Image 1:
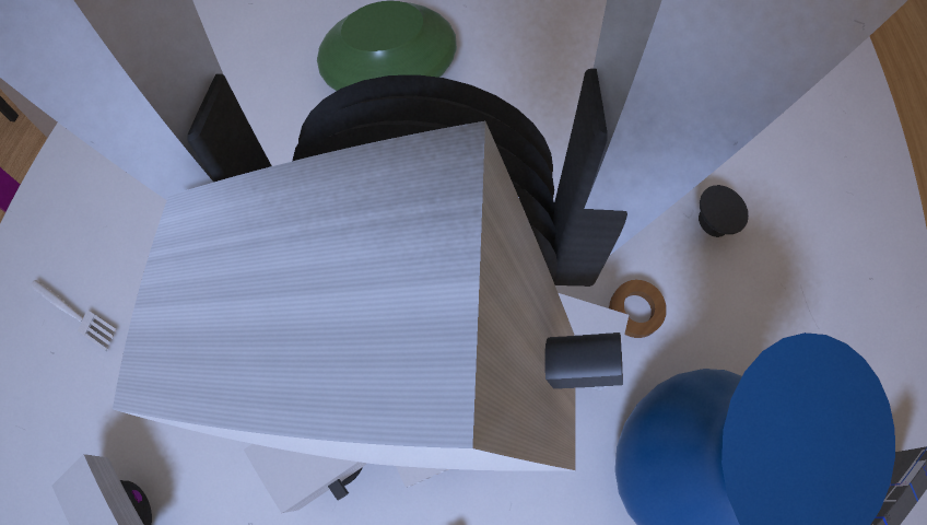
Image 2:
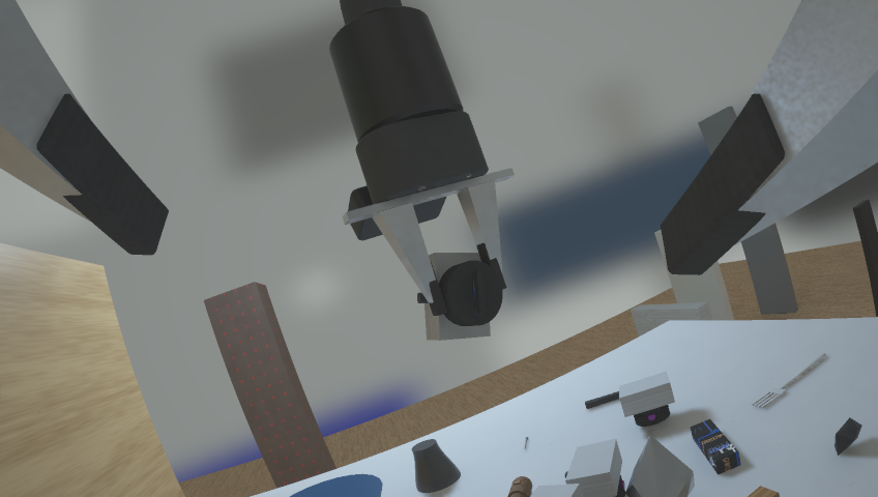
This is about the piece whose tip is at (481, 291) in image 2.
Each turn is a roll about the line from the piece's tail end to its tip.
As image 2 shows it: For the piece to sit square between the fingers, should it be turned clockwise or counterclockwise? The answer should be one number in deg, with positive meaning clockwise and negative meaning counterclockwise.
-17.1

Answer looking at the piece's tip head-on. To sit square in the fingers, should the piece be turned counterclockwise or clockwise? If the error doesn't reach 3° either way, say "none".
counterclockwise

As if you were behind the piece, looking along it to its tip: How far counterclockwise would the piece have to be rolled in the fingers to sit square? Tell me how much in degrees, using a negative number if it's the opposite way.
-17.1
